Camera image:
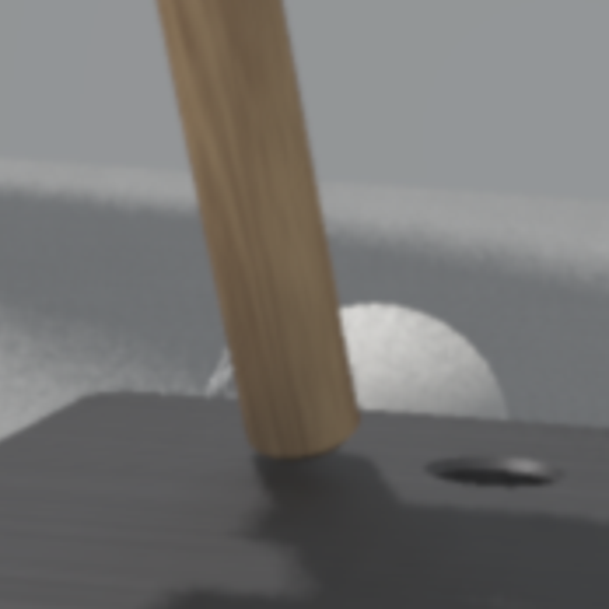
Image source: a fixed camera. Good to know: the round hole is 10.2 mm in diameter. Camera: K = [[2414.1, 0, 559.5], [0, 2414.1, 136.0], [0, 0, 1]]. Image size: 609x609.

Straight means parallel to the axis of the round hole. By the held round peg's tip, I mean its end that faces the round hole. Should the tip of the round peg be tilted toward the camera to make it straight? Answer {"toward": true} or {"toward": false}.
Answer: {"toward": true}
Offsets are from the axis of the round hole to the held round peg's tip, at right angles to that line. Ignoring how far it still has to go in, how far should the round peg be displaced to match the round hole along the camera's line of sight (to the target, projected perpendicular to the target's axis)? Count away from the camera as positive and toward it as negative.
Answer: -2.9 mm
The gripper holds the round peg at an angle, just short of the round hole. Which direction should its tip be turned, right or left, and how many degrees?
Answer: Left, 11 degrees
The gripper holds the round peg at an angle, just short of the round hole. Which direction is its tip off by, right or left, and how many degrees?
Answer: Right, 11 degrees
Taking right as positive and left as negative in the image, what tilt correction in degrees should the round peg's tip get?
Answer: -11°
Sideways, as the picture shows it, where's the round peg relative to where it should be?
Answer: Too far left
